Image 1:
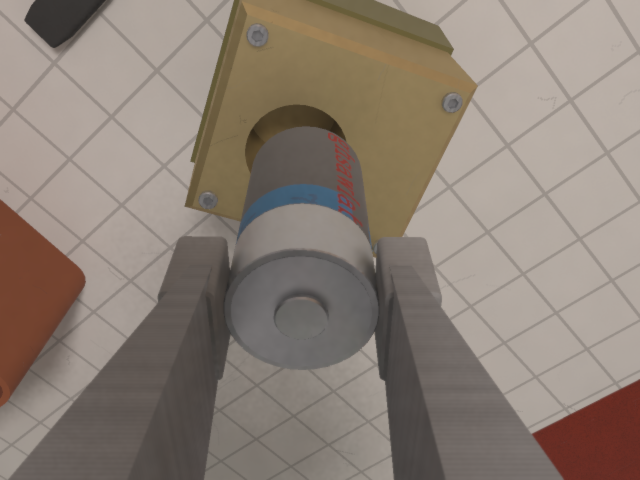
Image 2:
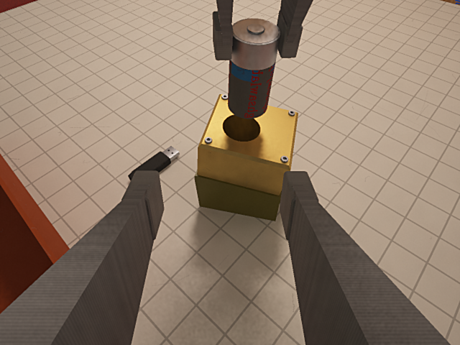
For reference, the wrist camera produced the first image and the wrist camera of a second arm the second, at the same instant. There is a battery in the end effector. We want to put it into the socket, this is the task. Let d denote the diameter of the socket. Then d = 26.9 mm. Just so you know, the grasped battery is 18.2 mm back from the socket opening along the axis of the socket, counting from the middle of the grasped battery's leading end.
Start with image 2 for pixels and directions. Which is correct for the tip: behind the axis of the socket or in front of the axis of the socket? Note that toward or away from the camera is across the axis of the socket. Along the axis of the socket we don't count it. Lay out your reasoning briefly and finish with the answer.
Image 2: tip at (247, 105), socket at (241, 127)
Image 1: tip at (306, 177), socket at (296, 153)
Let g be the gap along the axis, d the offset away from image 2's camera, and s the offset to the right in image 2
s ≈ 1.0 mm
In image 2 it looks 14.7 mm out along the axis: 0.72 g + 0.7 d = 14.7
In image 1 it looks 5.8 mm out along the axis: 0.41 g - 0.86 d + 0.31 s = 5.8
Solving: g = 18.2 mm, d = 2.3 mm
=> behind

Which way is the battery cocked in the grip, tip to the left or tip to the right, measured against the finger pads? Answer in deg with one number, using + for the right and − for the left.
0

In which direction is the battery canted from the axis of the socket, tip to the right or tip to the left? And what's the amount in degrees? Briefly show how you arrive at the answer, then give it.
Tip at (247, 105)
50 mm back along its center line: (255, 30)
If it were straight, that would be at (262, 30)
The difference has a component of 6.6 px to the left
At about 1.95 px/mm, that's 6.6 / 1.95 = 3.4 mm
Its back end leans asin(3.4 / 50) = 4° that way, so its tip points to the right
=> 4° right

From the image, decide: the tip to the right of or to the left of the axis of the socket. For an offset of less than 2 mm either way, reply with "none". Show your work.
Tip at (247, 105), socket at (241, 127)
Gap along the axis ≈ 18.2 mm
Pushed straight in, it lands at (243, 125)
Its miss has a component of 1.5 px to the right
Scale that way ≈ 1.43 px/mm
Offset = 1.5 / 1.43 = 1.0 mm
=> none

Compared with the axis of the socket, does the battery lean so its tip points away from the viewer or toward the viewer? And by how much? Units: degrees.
1° away

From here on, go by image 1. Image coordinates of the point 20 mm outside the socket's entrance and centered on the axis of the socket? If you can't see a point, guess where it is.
(300, 189)

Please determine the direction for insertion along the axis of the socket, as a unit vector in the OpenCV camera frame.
[-0.07, -0.54, 0.84]

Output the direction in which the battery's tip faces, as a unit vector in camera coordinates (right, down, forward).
[0.00, -0.54, 0.84]

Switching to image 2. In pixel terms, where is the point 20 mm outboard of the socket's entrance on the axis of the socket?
(245, 105)

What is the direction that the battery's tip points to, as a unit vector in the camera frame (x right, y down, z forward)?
[-0.04, 0.58, 0.81]

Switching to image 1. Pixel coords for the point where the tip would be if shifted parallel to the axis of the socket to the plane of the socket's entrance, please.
(302, 146)

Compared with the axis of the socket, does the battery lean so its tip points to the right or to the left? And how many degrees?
4° right

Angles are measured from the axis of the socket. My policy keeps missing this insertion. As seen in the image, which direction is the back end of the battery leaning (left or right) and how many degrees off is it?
Left, 4 degrees

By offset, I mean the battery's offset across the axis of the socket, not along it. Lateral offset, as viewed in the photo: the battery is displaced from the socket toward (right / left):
Right

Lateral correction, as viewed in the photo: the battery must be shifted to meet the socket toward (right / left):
Left
